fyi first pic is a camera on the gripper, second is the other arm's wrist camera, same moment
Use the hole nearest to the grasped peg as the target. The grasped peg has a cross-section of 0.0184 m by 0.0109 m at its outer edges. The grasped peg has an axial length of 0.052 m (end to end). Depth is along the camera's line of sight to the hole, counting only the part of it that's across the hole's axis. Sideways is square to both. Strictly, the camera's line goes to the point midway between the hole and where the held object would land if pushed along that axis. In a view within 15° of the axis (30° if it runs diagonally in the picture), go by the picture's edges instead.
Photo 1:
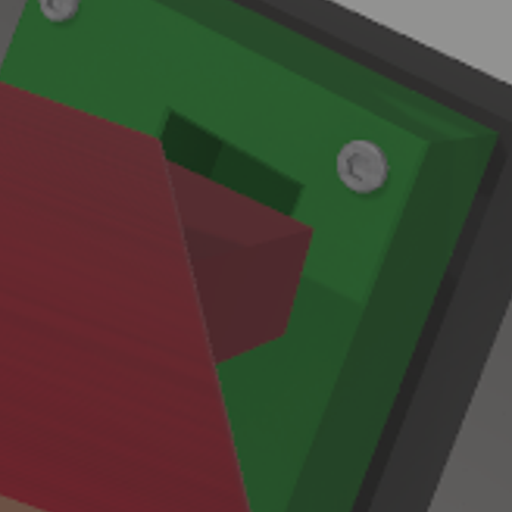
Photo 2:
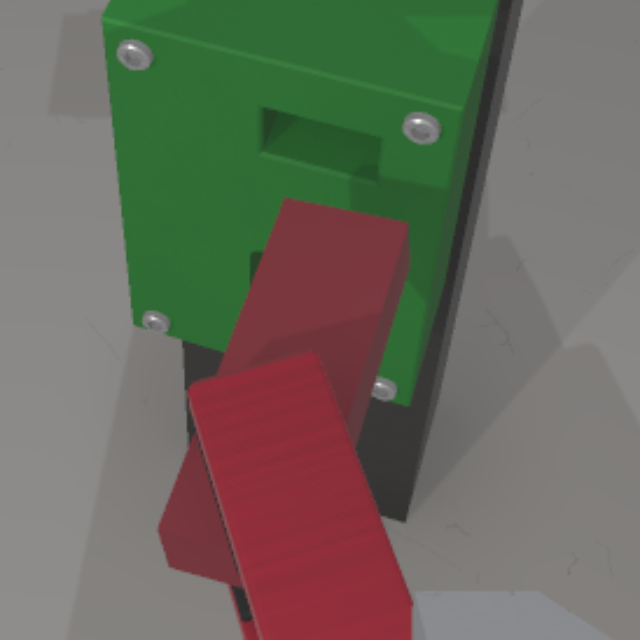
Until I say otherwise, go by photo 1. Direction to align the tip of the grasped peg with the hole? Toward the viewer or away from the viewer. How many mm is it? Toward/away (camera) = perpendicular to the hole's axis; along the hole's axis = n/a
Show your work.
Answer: Photo 1: leading end at (220, 242), hole at (214, 192)
Photo 2: leading end at (347, 232), hole at (319, 147)
Let g be the gap along the axis, d the offset away from photo 1's camera, and s the offset downward in photo 1
s ≈ 5.2 mm
In photo 1 it looks 0.3 mm out along the axis: 0.46 g + 0.89 d - 0.03 s = 0.3
In photo 2 it looks 10.1 mm out along the axis: 0.8 g + 0.45 d + 0.4 s = 10.1
Solving: g = 13.7 mm, d = -6.6 mm
Answer: 6.6 mm away
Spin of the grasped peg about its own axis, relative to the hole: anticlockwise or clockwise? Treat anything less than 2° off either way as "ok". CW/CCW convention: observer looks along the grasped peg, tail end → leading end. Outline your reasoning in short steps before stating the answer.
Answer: Across its leading end, its midline runs from (206, 293) to (234, 191)
Matched to the hole, that would run from (201, 290) to (239, 193)
So it's rolled about 6° anticlockwise
Answer: Anticlockwise
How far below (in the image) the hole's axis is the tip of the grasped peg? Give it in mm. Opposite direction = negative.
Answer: 5.2
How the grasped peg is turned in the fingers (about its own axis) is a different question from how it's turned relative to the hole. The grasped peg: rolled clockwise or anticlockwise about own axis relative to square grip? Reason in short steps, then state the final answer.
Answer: Across its leading end, its midline runs from (206, 293) to (234, 191)
Square in the fingers, that would run from (203, 291) to (237, 192)
So it's rolled about 4° anticlockwise
Answer: Anticlockwise
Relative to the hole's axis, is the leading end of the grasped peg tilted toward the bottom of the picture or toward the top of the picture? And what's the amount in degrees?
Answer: 0°
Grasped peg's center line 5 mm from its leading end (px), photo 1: (198, 248)
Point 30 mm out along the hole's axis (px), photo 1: (75, 215)
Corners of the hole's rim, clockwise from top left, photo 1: (168, 111), (299, 188), (263, 279), (135, 196)
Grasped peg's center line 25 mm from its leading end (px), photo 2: (297, 379)
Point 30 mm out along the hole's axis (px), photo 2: (258, 307)
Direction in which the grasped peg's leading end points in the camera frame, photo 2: [0.30, -0.70, 0.64]
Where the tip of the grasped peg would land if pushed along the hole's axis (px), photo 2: (372, 160)
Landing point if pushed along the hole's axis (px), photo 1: (275, 229)
